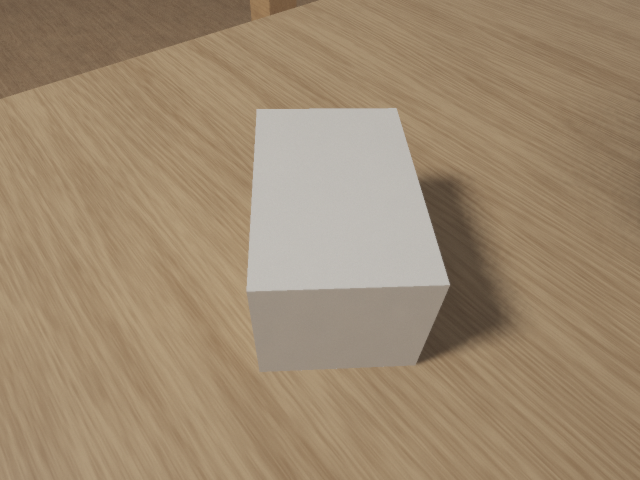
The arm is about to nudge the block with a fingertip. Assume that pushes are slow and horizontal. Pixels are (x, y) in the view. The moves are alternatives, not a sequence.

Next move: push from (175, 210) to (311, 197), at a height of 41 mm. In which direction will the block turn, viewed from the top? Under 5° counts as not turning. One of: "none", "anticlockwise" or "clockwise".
clockwise

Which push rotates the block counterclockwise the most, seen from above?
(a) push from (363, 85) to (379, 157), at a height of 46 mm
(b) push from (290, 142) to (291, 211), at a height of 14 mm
(b)

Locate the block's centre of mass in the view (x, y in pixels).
(332, 231)

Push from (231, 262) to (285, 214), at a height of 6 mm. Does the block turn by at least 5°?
Yes

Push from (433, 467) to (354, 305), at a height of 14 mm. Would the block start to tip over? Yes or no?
No

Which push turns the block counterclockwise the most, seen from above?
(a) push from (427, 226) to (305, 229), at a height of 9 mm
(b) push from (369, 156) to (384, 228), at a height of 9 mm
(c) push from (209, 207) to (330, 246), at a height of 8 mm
(a)

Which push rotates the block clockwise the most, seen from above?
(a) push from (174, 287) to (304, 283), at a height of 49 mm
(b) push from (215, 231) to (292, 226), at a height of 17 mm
(b)
